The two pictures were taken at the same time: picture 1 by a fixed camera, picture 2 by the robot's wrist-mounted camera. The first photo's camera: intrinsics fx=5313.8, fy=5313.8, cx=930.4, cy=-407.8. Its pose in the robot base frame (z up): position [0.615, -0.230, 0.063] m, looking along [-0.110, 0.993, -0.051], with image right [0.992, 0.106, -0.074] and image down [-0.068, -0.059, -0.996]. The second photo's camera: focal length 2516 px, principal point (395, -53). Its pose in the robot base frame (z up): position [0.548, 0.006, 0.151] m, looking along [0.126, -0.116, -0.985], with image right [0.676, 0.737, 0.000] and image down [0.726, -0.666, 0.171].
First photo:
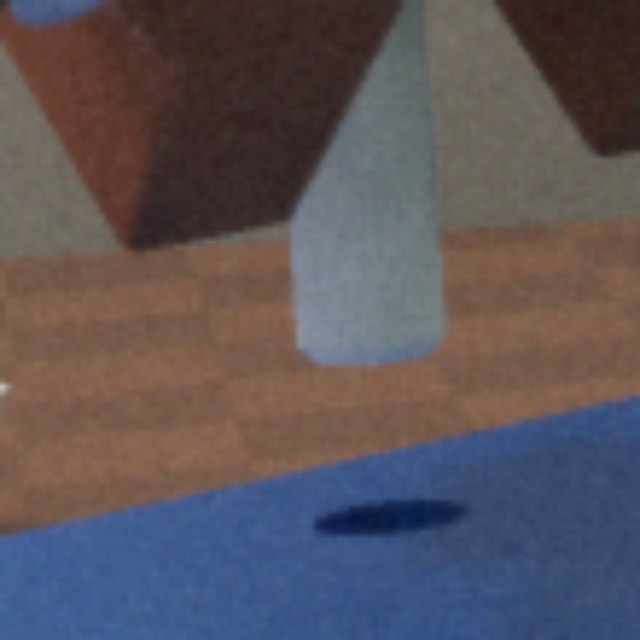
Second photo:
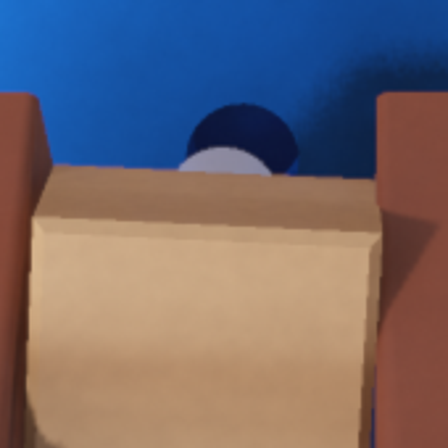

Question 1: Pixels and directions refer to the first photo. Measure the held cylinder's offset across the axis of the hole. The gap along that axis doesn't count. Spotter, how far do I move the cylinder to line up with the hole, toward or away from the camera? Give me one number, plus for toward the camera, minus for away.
-0.7 mm
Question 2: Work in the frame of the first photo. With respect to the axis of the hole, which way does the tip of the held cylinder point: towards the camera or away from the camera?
towards
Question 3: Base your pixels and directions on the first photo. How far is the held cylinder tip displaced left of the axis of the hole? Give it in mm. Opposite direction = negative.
0.2
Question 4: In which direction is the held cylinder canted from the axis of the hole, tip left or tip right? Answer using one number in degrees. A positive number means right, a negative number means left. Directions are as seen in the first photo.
-1
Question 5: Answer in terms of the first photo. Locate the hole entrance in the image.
(391, 517)
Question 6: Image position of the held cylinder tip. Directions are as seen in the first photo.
(372, 354)
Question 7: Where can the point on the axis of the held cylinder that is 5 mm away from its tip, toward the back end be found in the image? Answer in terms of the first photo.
(364, 229)
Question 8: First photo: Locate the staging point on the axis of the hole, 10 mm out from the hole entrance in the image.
(371, 269)
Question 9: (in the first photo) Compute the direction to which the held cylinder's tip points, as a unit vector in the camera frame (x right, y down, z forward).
[0.06, 1.00, 0.01]
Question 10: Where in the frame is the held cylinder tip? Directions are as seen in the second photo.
(223, 200)
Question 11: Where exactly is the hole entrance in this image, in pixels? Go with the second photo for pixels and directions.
(242, 158)
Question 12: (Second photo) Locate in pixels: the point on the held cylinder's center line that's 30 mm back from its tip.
(201, 385)
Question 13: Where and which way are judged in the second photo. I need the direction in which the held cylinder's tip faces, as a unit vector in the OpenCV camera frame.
[-0.04, -0.15, 0.99]
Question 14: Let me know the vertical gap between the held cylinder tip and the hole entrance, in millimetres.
6.7 mm
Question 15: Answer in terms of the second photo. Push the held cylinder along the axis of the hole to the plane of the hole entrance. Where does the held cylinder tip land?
(231, 167)
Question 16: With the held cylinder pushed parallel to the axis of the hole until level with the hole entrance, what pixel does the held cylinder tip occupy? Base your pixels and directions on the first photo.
(385, 522)
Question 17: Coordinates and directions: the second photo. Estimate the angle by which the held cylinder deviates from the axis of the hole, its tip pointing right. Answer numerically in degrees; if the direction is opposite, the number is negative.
-2
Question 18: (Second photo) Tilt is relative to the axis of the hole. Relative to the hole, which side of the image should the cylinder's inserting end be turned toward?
Right
